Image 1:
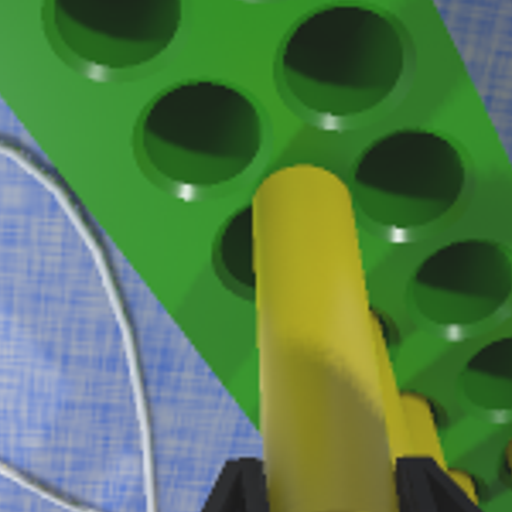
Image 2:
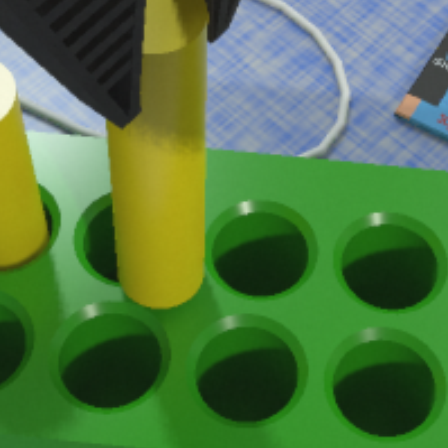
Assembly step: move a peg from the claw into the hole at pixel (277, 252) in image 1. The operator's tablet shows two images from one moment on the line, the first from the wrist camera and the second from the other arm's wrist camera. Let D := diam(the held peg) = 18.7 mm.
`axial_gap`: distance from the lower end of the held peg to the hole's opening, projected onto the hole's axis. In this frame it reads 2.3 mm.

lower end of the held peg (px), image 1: (301, 207)
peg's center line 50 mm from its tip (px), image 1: (320, 393)
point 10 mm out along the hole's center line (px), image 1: (283, 282)
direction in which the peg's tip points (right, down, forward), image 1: [0.07, -0.66, 0.75]
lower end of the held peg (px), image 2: (161, 271)
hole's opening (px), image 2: (131, 236)
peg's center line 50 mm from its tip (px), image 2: (156, 128)
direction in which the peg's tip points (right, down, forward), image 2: [-0.05, 0.64, 0.76]
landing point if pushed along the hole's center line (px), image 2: (161, 276)
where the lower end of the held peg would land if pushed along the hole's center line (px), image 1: (300, 201)
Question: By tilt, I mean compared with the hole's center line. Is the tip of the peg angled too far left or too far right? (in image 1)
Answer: Too far right
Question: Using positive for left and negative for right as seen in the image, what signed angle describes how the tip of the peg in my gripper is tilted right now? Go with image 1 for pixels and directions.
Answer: -4°
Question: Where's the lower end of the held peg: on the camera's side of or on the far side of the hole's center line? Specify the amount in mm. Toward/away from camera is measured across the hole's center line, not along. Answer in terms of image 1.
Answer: camera's side, 10.5 mm
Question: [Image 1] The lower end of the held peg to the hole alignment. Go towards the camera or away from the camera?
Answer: away
